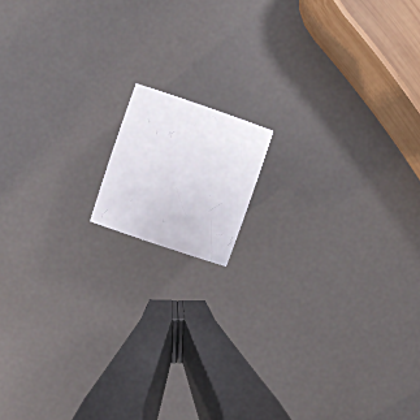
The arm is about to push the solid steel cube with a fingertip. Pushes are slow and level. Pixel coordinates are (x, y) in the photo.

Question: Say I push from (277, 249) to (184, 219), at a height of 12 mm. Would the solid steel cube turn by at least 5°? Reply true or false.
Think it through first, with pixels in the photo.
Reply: In the photo, it goes mostly left.
The center of mass is at (180, 173).
The push's line passes below the center of mass.
Pushing left, below the center of mass, turns it clockwise.
Answer: true
